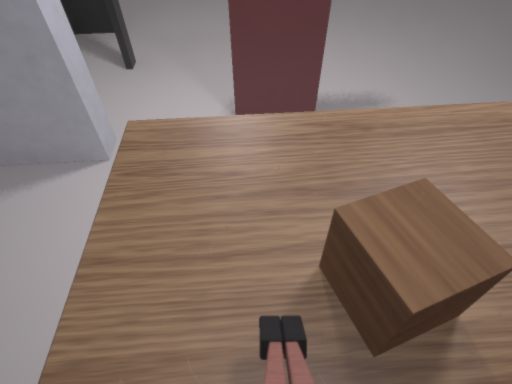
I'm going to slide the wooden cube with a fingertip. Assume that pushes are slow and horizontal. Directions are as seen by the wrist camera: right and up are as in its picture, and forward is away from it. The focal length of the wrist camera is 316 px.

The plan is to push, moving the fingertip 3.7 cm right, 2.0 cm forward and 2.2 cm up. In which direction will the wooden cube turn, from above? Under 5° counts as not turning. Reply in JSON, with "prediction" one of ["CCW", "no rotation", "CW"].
{"prediction": "CW"}
